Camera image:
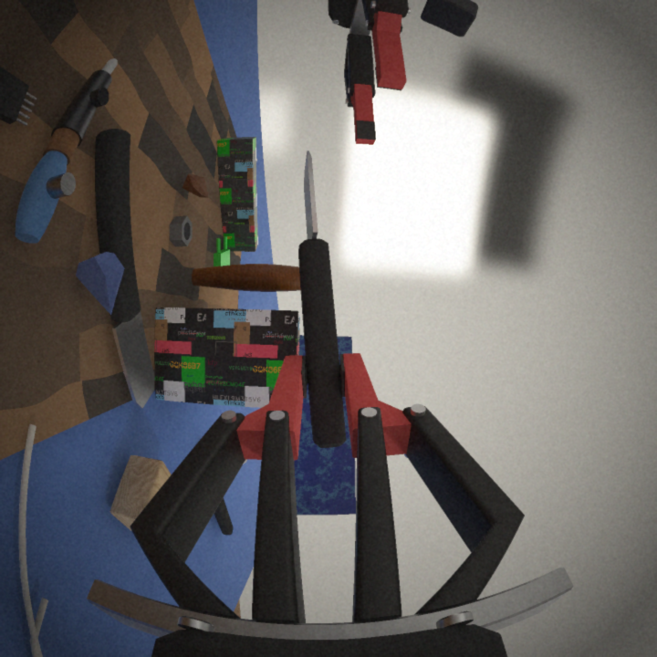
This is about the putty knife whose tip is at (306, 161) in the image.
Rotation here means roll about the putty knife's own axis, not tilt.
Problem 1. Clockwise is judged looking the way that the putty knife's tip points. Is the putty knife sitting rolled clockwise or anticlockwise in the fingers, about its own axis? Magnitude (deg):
8° clockwise

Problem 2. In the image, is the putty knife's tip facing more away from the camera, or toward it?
away
